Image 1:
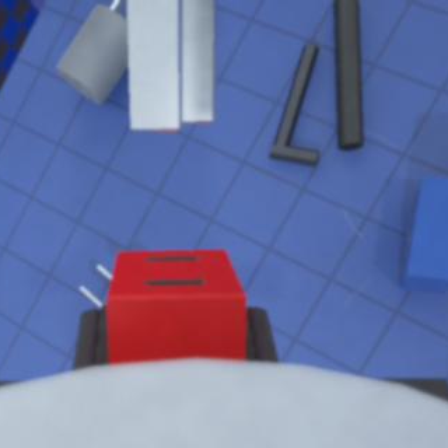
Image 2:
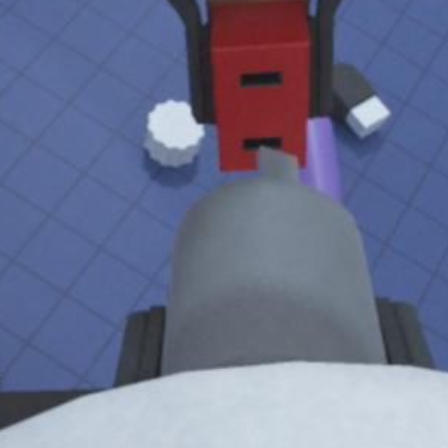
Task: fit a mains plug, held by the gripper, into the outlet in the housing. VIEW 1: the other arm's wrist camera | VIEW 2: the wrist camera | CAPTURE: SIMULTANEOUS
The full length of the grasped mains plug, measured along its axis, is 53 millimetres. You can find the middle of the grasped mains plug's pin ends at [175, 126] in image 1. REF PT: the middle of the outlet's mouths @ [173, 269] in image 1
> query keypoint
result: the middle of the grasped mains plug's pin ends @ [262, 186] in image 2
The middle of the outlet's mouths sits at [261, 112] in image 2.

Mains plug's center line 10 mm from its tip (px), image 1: [174, 44]
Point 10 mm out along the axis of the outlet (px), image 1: [173, 195]
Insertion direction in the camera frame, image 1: [0.04, 0.94, 0.35]
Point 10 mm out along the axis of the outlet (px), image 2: [263, 141]
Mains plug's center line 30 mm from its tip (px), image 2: [268, 306]
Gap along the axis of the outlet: 1.84 cm
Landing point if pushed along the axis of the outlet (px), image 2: [259, 129]
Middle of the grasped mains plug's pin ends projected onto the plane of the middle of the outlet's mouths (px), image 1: [175, 263]
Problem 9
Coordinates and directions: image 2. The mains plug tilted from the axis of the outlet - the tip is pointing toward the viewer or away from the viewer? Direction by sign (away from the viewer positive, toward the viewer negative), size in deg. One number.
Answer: 1
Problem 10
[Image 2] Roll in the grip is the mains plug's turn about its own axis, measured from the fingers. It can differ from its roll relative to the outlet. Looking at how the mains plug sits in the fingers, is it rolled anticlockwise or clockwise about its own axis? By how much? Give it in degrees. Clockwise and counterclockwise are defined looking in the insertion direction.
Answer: Clockwise, 23 deg
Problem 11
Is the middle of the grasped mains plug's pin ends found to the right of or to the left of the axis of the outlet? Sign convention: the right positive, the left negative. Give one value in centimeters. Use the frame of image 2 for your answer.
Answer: -0.05
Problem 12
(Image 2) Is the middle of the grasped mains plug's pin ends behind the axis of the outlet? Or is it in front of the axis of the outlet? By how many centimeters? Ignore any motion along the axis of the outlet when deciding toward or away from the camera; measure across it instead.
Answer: Behind, 0.34 cm
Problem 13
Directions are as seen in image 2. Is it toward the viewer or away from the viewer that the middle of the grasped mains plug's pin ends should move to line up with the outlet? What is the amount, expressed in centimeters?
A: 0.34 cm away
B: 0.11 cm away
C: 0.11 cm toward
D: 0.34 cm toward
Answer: D
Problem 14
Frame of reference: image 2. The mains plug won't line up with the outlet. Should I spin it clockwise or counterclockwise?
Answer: Spin it 23° counterclockwise.
